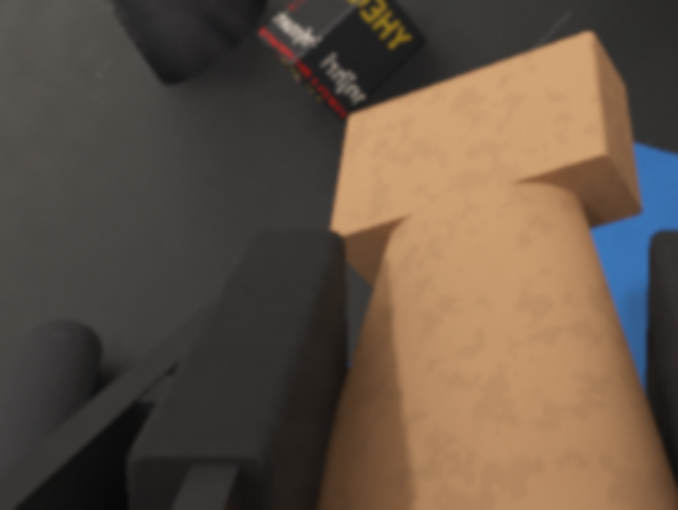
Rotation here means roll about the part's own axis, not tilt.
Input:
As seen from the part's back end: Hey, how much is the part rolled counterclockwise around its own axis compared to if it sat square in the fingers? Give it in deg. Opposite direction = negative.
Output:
26
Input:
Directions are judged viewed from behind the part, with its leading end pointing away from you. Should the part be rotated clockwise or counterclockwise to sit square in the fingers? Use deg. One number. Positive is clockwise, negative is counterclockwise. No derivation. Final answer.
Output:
26
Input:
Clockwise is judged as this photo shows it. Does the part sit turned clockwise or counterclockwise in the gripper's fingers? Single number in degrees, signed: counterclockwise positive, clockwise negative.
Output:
26
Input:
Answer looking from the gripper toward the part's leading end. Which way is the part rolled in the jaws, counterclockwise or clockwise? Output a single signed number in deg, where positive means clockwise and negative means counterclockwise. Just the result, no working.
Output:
-26
